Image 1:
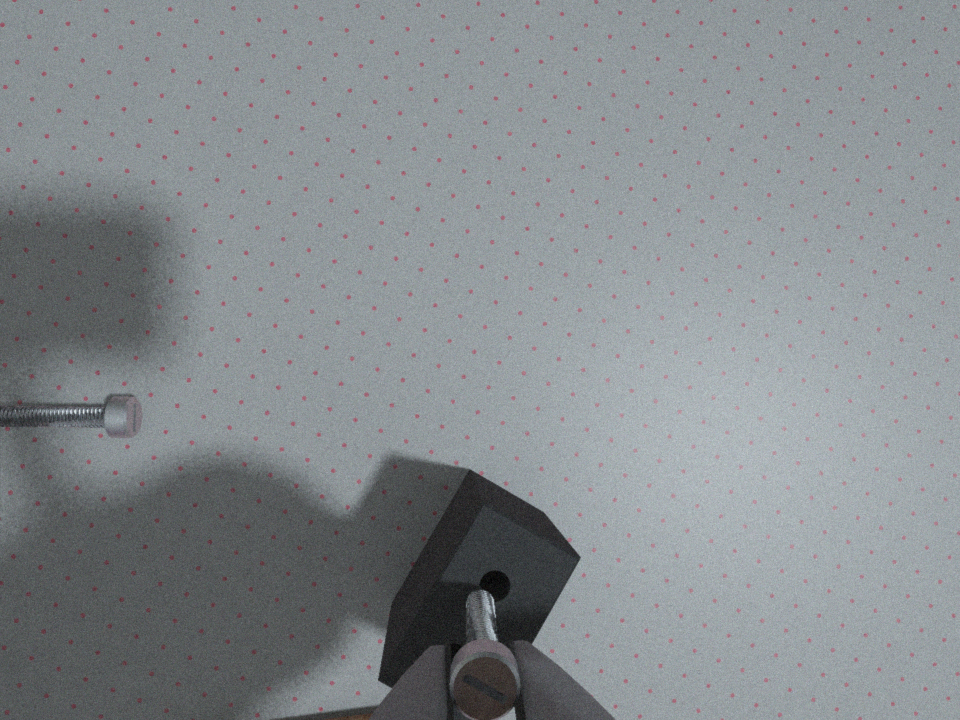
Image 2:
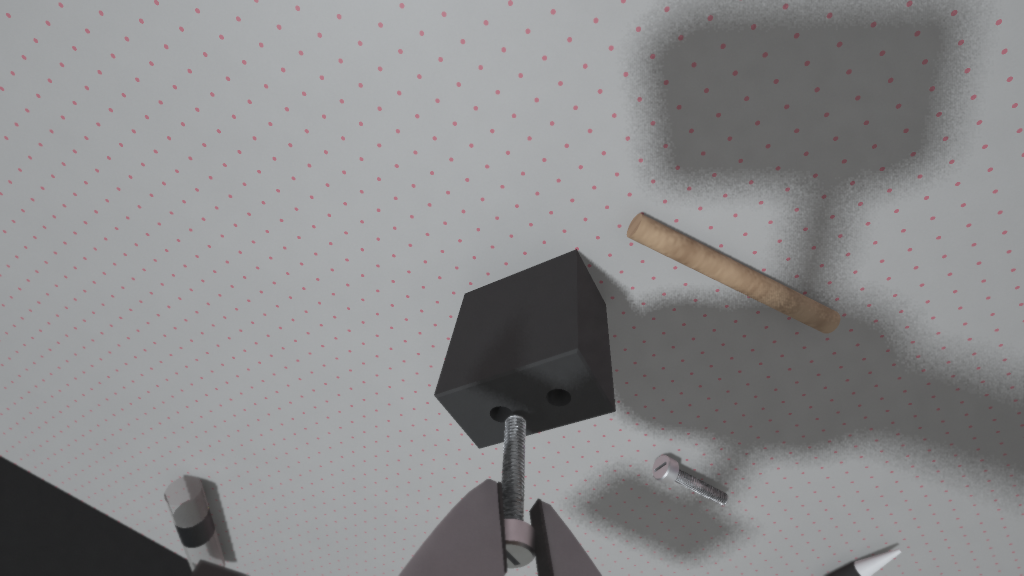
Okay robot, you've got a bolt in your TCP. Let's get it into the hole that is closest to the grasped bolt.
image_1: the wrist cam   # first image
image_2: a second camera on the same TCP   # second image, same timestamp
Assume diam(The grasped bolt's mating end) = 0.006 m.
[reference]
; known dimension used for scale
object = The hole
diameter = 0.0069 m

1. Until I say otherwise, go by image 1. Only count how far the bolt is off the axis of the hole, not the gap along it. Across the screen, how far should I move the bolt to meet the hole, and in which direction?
4.0 mm to the right
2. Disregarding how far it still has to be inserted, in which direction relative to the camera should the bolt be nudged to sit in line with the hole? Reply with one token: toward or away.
toward
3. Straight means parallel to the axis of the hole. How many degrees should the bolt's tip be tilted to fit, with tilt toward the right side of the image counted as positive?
-3°
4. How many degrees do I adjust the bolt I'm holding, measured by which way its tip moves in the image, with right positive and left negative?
-3°
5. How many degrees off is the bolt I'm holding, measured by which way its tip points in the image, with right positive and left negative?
3°
